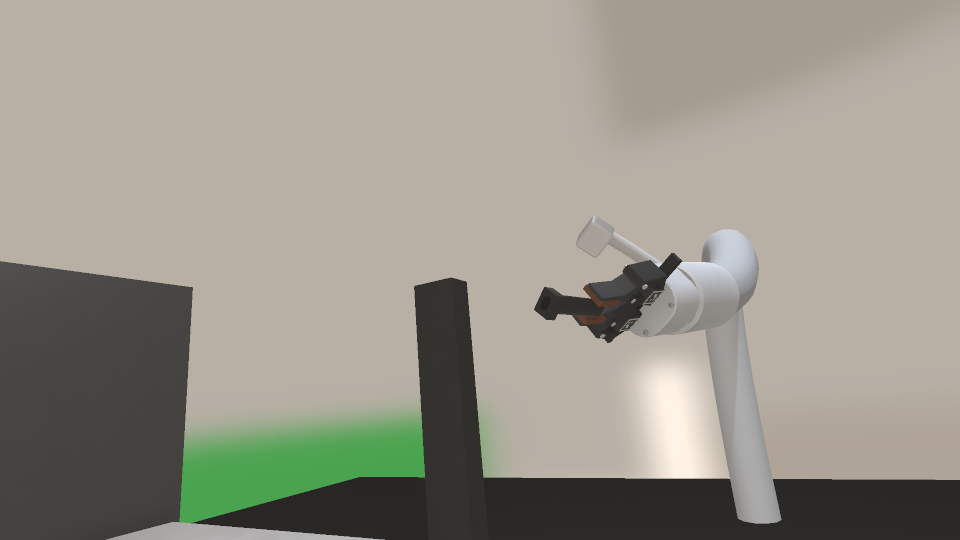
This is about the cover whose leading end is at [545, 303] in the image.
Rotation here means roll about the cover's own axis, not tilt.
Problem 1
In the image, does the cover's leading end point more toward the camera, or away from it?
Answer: Toward
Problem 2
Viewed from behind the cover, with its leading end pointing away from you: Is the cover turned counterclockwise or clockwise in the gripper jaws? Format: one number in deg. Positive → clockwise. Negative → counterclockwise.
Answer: 16
